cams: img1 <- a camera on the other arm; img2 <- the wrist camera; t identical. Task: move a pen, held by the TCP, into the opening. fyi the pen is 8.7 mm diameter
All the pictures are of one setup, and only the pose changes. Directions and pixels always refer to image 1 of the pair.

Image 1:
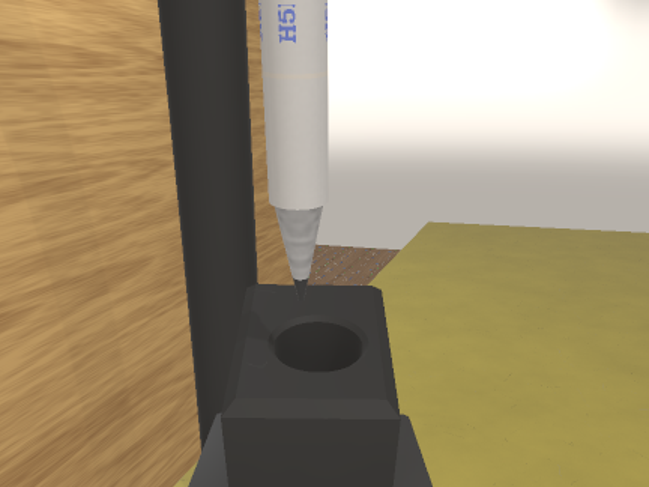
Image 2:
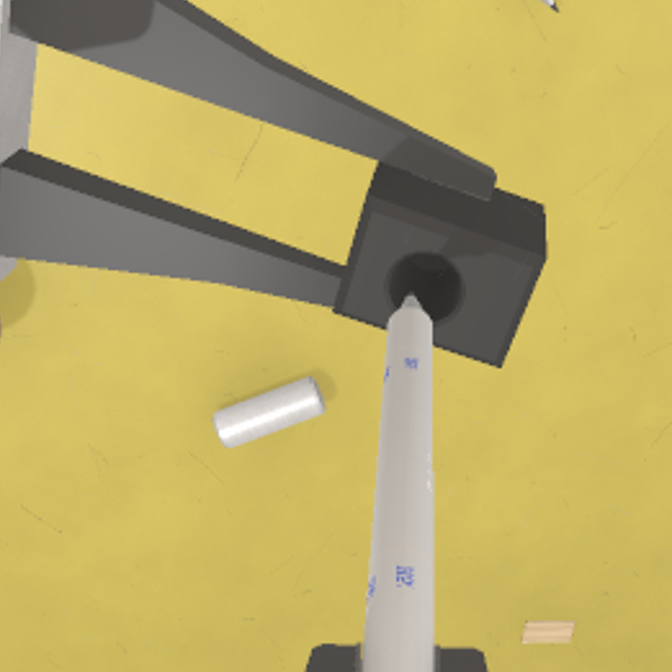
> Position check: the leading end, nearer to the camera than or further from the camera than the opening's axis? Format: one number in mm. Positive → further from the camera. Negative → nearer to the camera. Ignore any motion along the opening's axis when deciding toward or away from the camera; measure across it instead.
-2.9
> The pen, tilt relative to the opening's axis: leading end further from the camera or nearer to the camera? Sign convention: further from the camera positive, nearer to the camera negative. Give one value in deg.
-4
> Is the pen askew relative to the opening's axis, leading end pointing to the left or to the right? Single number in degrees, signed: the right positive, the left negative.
1
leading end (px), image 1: (301, 299)
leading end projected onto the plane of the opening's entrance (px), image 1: (301, 351)

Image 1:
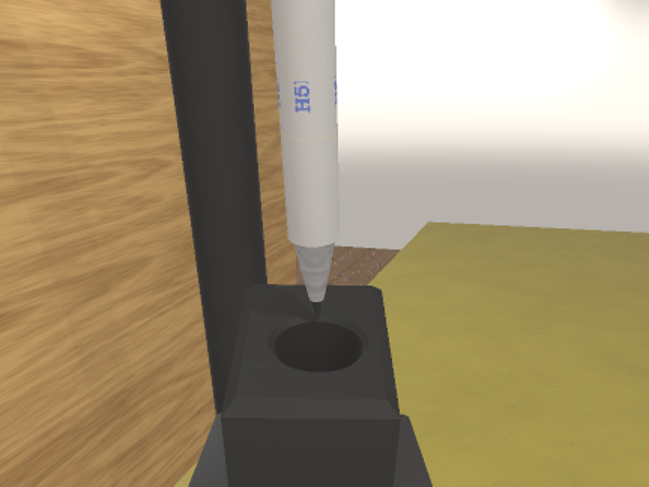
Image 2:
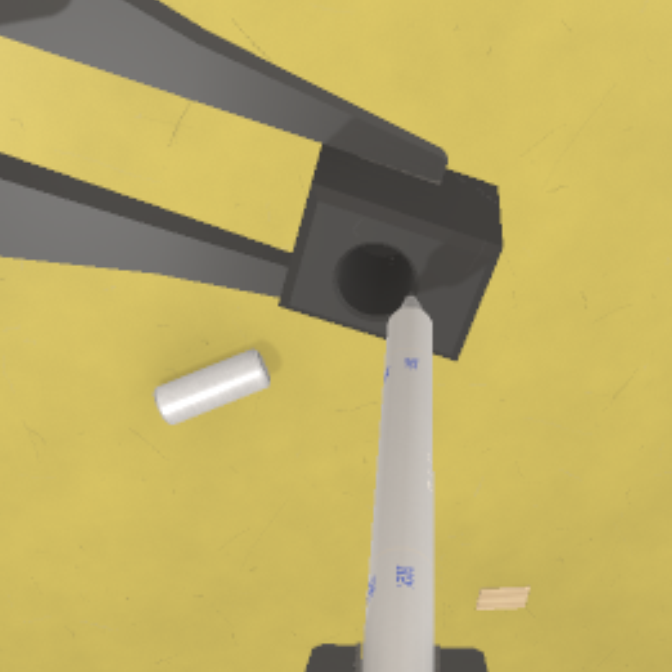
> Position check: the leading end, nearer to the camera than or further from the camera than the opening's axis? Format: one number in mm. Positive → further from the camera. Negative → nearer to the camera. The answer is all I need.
7.5
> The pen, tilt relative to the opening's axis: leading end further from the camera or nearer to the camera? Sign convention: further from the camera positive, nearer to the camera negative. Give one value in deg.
0
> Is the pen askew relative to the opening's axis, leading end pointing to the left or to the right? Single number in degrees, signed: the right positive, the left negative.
3
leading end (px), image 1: (317, 317)
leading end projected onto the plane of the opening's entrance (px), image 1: (317, 318)

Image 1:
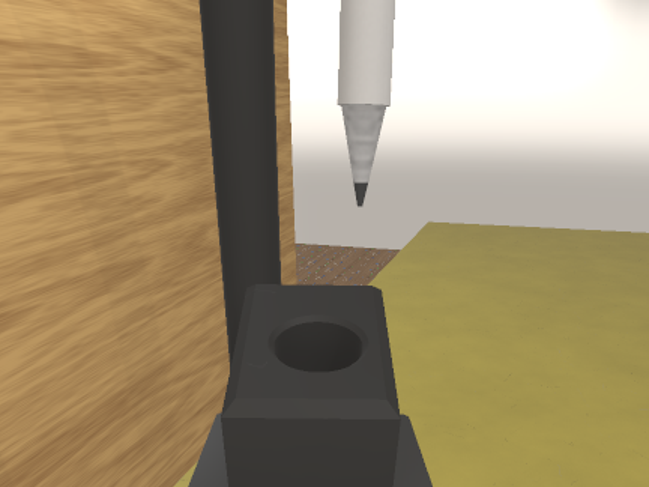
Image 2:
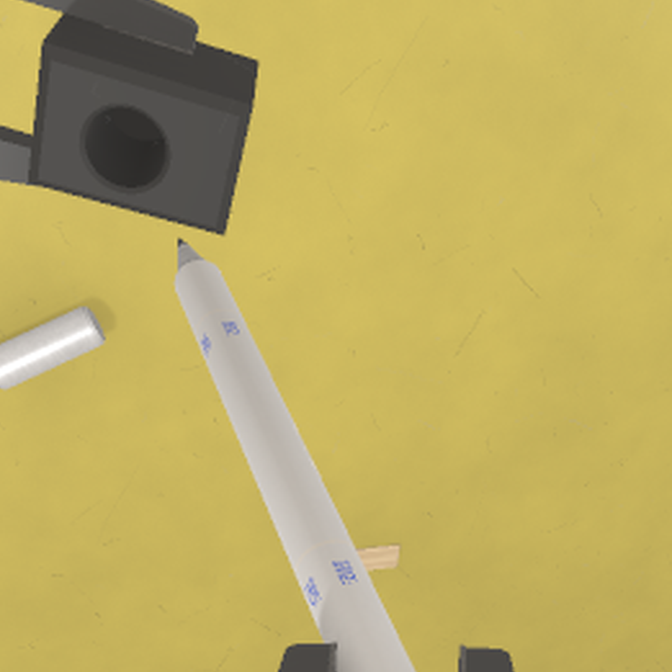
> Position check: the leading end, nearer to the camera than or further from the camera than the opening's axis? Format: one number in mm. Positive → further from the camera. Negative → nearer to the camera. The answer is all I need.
13.7
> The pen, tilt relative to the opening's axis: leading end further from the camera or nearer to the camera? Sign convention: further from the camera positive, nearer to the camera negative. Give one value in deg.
-17
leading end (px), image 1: (359, 206)
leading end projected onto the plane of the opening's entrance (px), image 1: (355, 302)

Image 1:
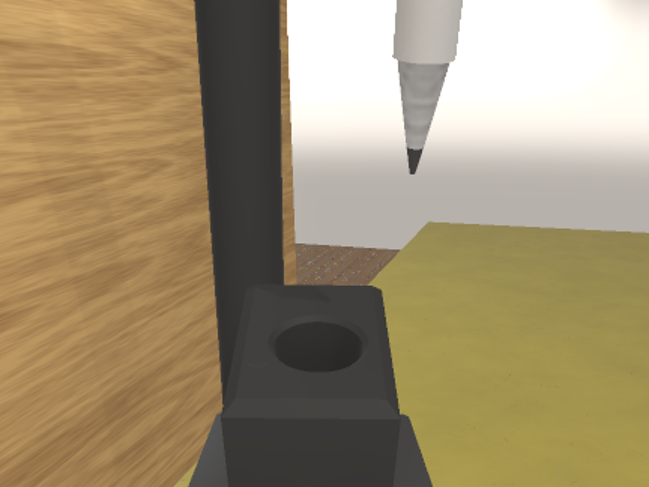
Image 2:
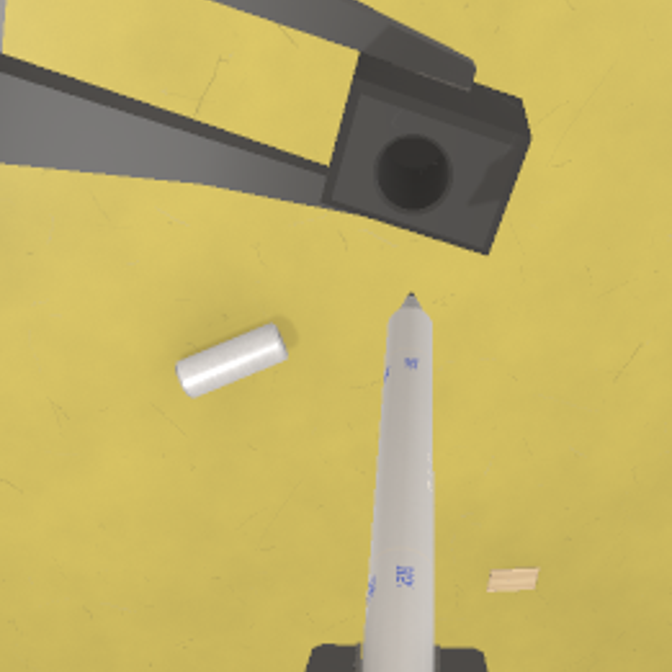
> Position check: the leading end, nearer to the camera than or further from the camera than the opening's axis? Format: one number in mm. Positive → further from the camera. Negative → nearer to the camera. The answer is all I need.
5.6
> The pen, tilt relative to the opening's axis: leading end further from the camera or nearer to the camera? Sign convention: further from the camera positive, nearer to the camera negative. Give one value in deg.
0
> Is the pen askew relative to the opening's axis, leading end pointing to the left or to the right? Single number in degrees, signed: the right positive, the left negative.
0
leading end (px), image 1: (412, 173)
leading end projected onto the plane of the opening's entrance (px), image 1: (397, 328)

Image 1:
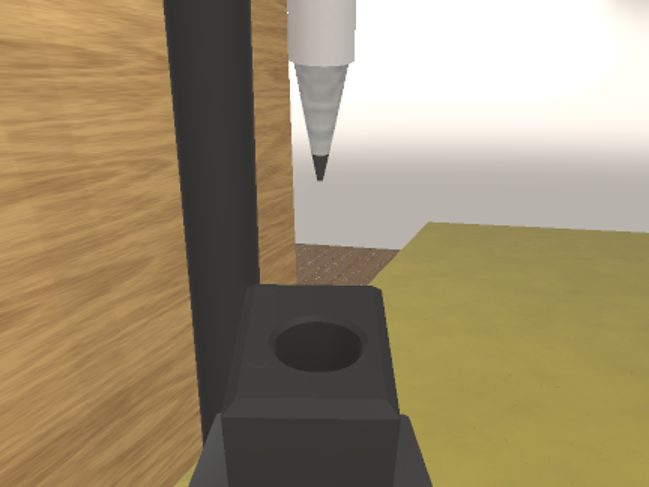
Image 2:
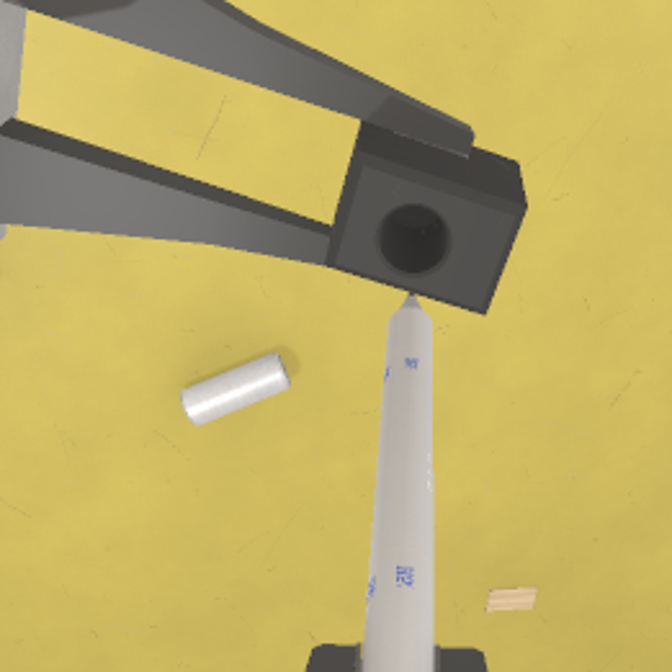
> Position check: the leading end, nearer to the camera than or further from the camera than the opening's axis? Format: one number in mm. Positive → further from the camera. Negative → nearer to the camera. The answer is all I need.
0.0
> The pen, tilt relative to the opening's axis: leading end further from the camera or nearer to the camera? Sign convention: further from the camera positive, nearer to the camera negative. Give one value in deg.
0
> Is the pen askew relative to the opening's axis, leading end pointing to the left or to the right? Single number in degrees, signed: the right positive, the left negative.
0
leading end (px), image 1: (320, 180)
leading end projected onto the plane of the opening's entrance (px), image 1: (318, 341)

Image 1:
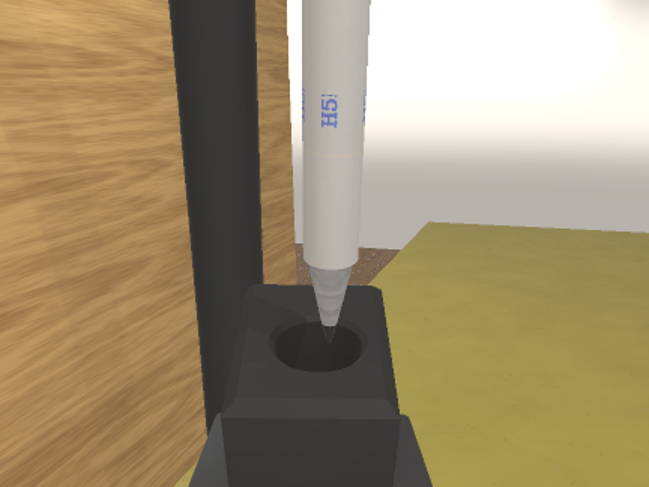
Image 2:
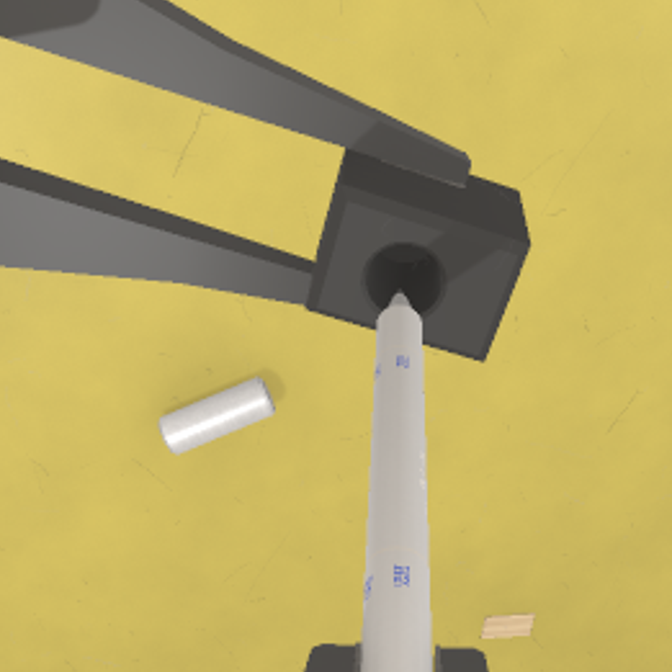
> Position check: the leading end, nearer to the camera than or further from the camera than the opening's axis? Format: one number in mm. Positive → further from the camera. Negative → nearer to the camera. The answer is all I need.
-0.3
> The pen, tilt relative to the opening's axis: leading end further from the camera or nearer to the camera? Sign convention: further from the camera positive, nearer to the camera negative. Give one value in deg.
-1
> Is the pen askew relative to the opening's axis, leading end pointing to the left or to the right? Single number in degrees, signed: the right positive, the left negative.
0
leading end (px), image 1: (328, 342)
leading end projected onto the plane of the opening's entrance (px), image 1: (328, 343)
